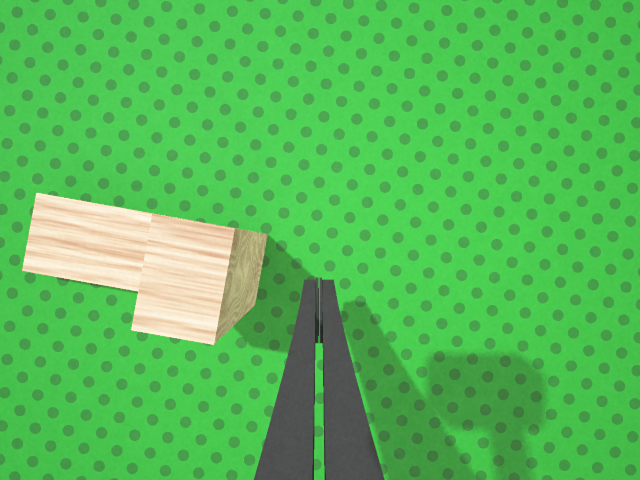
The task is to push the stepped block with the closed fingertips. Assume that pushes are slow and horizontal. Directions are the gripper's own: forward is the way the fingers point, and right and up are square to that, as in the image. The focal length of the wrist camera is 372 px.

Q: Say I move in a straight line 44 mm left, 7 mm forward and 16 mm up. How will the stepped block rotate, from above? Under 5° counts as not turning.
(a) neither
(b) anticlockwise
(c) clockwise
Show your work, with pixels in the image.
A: The push goes from [319, 288] to [199, 241].
In the image, it goes mostly left.
The center of mass is at [173, 259]. Projected to the push's height, it's at [152, 262].
The push's line passes above the center of mass.
Pushing left, above the center of mass, turns it counterclockwise.
Answer: b
